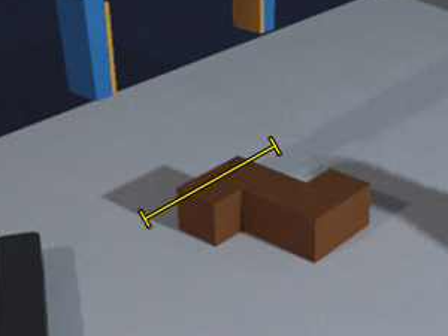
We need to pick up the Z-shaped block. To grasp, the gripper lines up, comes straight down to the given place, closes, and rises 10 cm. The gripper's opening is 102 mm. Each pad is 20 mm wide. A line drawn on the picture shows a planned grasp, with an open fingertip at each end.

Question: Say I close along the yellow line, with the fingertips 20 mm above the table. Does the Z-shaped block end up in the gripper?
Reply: Yes
